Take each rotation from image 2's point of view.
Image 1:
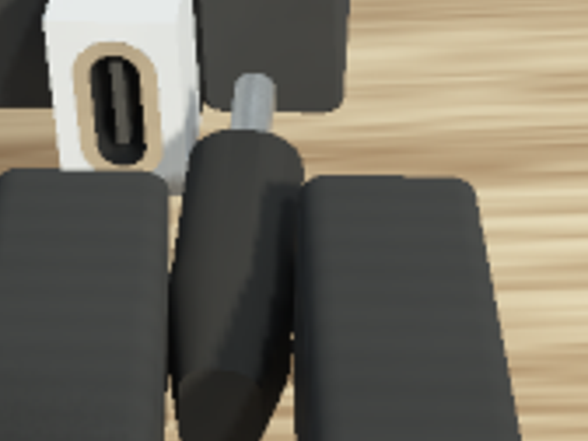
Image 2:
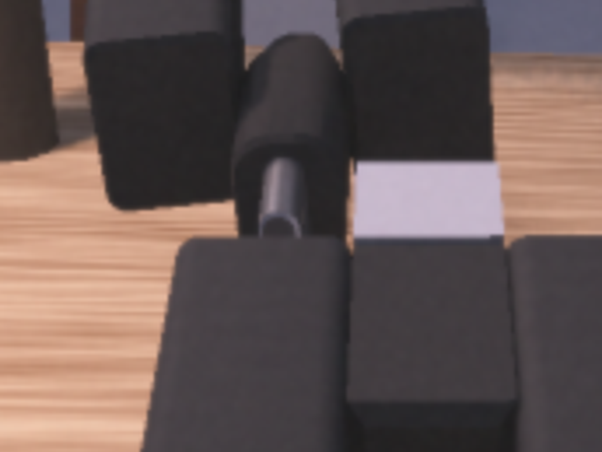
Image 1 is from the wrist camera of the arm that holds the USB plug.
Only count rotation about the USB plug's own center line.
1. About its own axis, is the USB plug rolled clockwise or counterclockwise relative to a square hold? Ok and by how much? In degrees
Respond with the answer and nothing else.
0°
